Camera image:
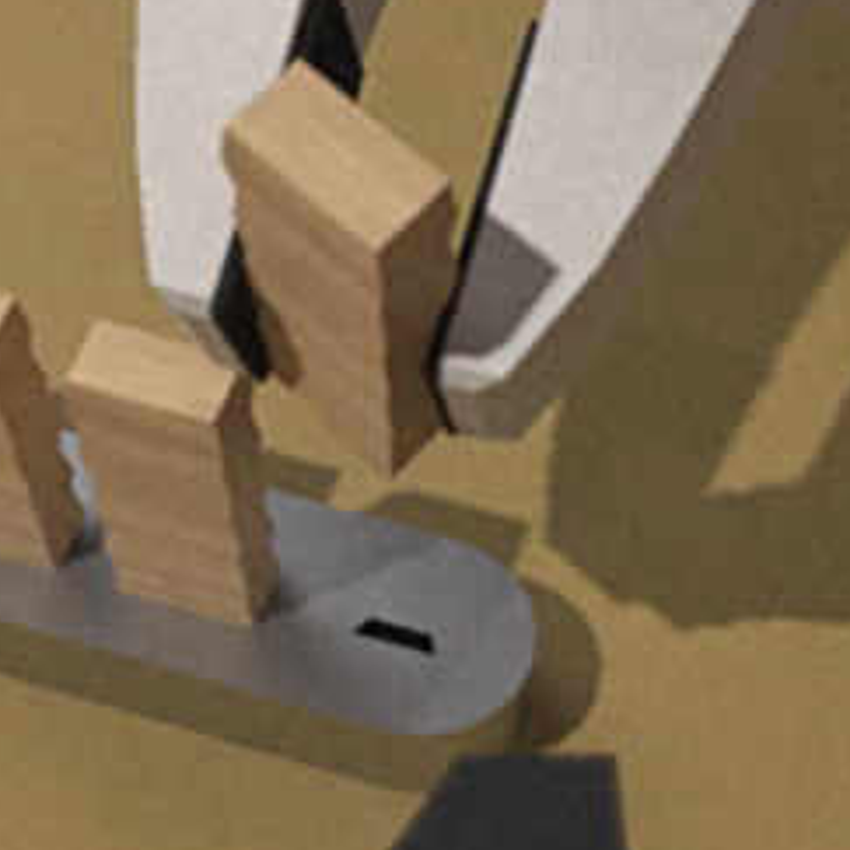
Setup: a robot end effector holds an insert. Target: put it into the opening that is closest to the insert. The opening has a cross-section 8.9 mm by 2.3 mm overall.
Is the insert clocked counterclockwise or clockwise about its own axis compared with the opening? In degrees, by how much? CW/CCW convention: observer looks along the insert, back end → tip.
Clockwise, 24°
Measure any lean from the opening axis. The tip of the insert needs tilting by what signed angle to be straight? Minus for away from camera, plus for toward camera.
+11°
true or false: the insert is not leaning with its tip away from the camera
false
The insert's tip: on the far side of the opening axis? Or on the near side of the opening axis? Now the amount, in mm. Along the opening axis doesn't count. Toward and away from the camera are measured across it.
Far side, 2.8 mm
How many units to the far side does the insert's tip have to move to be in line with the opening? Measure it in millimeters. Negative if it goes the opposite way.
-2.8
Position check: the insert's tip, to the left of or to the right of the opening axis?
Left
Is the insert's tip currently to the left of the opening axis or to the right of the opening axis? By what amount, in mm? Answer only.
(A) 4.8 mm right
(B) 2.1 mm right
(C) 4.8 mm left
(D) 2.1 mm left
D
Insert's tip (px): (365, 450)
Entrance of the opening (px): (397, 635)
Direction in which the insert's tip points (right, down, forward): [-0.04, 0.27, 0.96]
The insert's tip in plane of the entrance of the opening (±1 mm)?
No
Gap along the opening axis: 26.3 mm
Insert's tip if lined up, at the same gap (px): (390, 475)
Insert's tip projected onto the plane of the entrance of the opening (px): (375, 612)
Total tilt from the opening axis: 11°
